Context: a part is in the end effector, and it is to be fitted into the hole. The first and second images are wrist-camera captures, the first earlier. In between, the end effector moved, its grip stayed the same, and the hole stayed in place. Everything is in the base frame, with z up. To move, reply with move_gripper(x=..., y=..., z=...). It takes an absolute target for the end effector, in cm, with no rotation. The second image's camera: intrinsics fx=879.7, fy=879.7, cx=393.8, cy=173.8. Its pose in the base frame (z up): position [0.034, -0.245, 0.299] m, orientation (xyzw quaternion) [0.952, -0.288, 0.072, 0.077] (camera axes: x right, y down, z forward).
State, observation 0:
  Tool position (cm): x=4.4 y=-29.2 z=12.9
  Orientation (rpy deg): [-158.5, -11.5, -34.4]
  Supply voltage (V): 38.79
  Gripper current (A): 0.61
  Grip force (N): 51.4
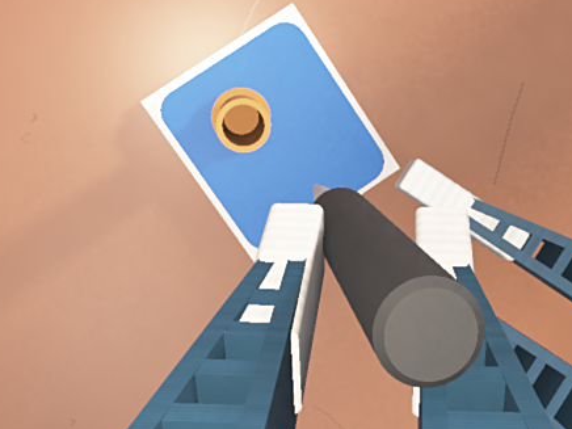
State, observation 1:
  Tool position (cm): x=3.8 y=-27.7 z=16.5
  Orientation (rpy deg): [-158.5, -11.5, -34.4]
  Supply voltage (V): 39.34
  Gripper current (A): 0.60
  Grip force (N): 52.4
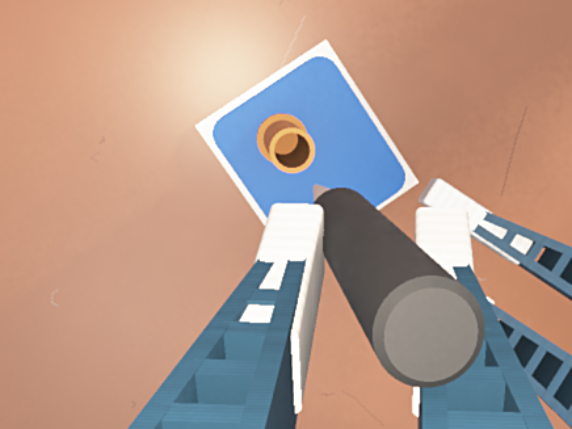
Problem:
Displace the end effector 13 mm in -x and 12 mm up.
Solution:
move_gripper(x=2.5, y=-27.7, z=17.7)
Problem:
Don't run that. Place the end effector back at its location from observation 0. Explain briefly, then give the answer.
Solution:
Now at x=3.8 y=-27.7 z=16.5
Move by x=0.6 y=-1.5 z=-3.6
x: 3.8 + 0.6 = 4.4
y: -27.7 - 1.5 = -29.2
z: 16.5 - 3.6 = 12.9
Answer: move_gripper(x=4.4, y=-29.2, z=12.9)
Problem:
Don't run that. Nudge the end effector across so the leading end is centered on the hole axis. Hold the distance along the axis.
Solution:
move_gripper(x=3.9, y=-27.0, z=16.5)
